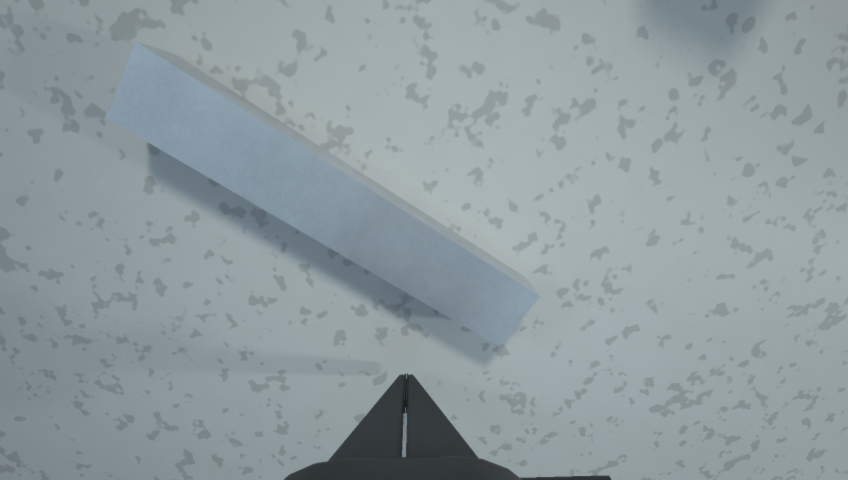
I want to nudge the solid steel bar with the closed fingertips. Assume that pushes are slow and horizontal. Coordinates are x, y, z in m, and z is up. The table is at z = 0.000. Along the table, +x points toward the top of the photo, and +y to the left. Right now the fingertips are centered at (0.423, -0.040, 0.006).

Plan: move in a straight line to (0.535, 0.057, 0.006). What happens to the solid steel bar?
It slides along with almost no turn.
